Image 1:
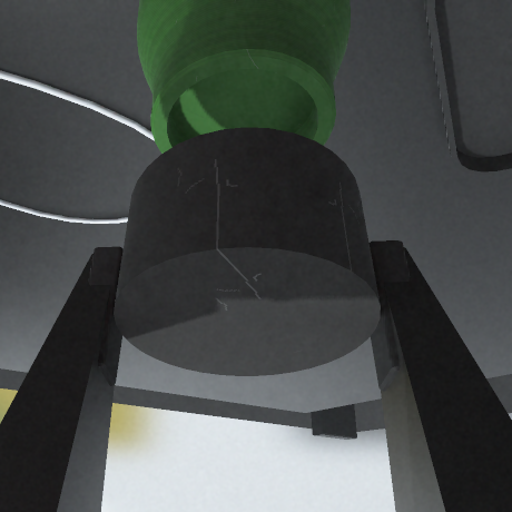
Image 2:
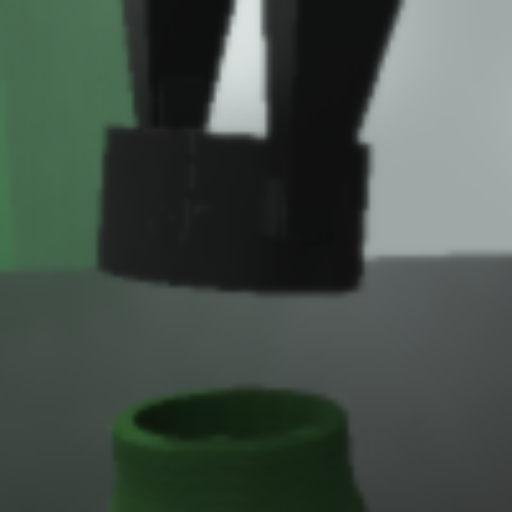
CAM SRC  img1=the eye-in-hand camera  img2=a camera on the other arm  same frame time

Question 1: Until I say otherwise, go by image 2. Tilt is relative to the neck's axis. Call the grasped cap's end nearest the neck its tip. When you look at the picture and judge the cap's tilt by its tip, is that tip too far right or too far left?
The tip is too far left.
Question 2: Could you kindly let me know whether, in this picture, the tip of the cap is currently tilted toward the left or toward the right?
The tip is tilted toward the left.
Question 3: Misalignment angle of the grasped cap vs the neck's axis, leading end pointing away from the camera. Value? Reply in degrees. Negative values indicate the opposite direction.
-3
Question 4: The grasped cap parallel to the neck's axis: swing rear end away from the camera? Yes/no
no
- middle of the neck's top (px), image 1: x=241, y=131
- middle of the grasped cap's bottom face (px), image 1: x=241, y=219
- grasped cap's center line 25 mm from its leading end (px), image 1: x=242, y=318
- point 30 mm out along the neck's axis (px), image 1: x=241, y=238
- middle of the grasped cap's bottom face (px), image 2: x=226, y=276
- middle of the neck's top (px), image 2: x=228, y=414
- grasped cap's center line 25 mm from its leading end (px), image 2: x=236, y=144
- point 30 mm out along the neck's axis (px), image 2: x=217, y=258
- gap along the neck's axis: 26 mm
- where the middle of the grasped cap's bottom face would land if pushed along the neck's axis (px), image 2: x=235, y=413
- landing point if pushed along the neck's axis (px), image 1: x=240, y=126
